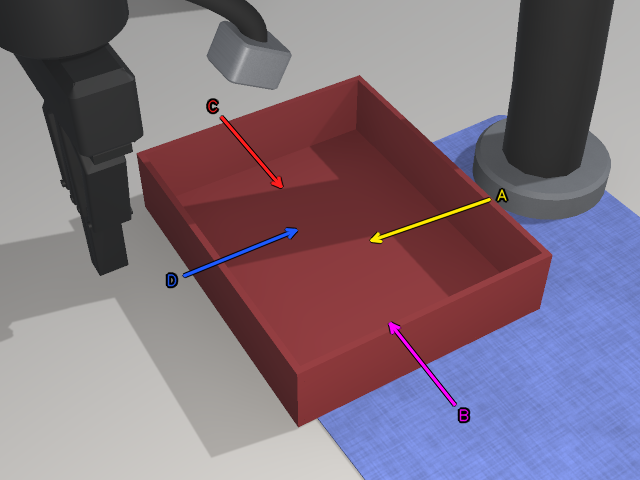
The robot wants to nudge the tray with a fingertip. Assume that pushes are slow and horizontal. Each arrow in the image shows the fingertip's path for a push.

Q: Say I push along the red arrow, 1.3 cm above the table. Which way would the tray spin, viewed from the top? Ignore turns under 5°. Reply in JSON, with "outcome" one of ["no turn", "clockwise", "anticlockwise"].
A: {"outcome": "no turn"}
